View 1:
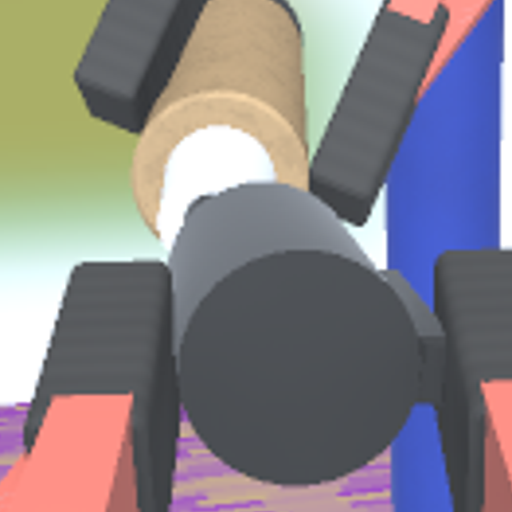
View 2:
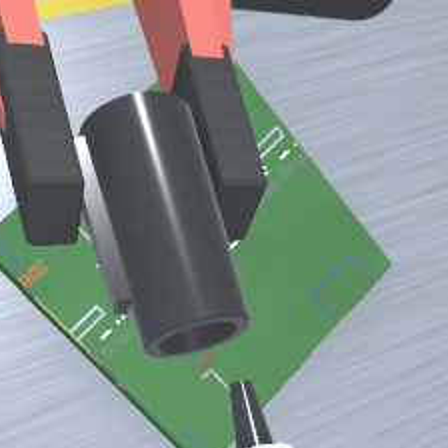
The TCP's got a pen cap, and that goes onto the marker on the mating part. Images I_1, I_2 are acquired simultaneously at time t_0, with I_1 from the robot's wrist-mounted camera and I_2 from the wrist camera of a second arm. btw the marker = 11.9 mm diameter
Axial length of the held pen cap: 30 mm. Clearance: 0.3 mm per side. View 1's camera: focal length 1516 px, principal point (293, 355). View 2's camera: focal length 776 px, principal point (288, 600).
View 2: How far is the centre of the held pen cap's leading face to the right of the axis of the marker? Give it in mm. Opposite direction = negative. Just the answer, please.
-5

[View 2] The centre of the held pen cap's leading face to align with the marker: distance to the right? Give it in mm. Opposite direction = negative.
5

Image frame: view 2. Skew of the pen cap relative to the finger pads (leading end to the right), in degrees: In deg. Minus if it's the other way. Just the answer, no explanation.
6

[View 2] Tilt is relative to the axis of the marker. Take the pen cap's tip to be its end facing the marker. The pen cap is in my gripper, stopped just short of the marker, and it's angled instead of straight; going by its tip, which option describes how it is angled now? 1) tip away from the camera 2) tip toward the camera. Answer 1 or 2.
1

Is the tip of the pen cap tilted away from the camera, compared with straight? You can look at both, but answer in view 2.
Yes

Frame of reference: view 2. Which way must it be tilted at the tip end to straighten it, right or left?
left

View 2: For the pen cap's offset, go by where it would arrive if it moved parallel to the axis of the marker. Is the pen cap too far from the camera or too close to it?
Too close to the camera, by 2 mm.

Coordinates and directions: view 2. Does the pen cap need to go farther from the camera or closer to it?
Farther from the camera, by 2 mm.
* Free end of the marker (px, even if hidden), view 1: (207, 256)
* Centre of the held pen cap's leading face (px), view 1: (262, 275)
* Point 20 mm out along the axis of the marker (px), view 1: (195, 332)
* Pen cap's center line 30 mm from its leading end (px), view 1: (299, 368)
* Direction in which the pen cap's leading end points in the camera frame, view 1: [-0.10, -0.26, 0.96]
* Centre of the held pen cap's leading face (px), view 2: (198, 338)
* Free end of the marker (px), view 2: (240, 384)
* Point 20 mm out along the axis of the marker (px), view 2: (210, 255)
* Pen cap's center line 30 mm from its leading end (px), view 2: (136, 130)
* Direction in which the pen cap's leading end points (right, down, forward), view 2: [0.28, 0.96, 0.09]
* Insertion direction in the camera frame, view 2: [0.23, 0.97, -0.04]
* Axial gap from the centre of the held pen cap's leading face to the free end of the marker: 7 mm
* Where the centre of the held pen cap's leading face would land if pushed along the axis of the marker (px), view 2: (209, 386)
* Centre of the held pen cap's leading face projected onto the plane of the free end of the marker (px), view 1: (263, 250)

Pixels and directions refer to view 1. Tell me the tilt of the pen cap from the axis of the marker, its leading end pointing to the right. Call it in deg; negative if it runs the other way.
-5
